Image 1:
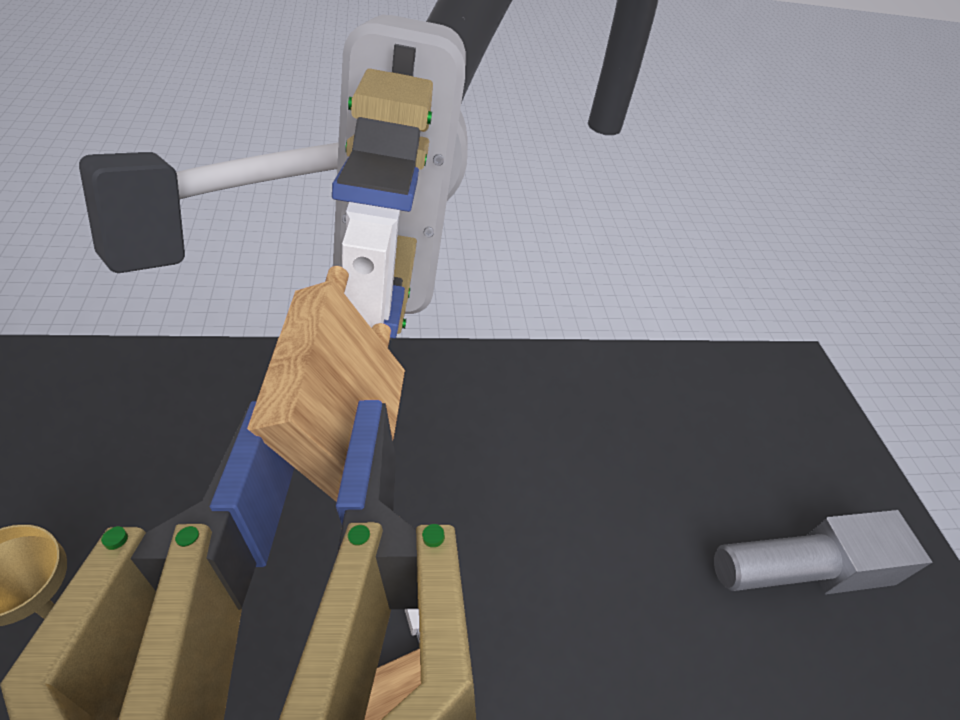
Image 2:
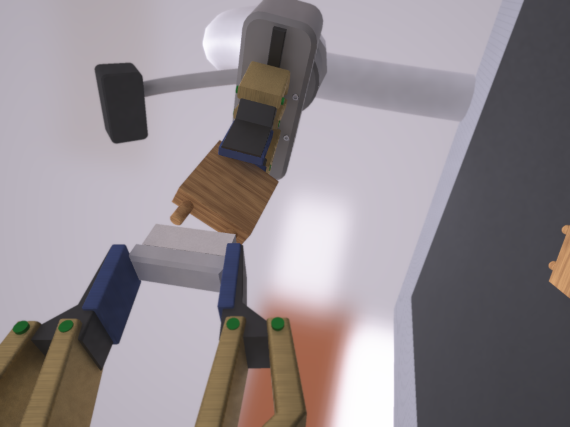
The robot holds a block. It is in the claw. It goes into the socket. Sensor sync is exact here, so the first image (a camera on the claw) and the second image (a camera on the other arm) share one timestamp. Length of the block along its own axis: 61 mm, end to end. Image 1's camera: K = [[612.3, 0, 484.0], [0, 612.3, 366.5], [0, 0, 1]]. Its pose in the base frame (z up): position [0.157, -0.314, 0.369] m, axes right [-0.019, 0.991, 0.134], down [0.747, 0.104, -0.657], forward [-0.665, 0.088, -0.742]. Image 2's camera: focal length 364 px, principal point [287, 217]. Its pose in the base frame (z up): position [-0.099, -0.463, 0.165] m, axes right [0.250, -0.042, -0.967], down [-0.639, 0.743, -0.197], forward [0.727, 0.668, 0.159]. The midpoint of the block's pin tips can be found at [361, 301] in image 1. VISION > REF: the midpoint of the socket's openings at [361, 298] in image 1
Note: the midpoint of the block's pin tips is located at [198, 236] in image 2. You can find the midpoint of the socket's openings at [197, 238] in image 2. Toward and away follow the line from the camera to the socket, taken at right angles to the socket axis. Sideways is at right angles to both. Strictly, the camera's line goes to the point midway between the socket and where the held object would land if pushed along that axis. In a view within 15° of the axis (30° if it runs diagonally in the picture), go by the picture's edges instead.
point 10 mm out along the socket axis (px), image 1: [356, 318]
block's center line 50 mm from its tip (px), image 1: [329, 433]
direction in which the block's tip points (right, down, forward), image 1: [0.04, -0.77, 0.64]
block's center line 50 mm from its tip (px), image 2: [238, 177]
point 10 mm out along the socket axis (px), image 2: [204, 224]
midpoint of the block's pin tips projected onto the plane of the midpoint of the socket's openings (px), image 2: [197, 238]
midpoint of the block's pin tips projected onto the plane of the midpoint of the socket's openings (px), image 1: [362, 298]

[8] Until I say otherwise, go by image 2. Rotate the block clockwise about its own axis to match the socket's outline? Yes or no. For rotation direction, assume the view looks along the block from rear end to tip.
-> yes

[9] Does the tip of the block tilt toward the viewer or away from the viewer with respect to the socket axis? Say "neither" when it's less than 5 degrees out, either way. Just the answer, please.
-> neither

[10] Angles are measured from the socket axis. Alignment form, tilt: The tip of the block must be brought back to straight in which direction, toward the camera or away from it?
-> The tip must be brought back 4° toward the camera.

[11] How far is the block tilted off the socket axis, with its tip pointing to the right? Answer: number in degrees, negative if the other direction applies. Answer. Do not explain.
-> -5

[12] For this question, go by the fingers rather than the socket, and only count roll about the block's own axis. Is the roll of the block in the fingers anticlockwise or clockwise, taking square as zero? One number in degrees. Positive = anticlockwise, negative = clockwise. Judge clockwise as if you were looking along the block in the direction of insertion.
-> +21

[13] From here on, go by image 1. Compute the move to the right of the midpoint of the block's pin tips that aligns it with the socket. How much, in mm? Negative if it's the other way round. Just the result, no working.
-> -0.1
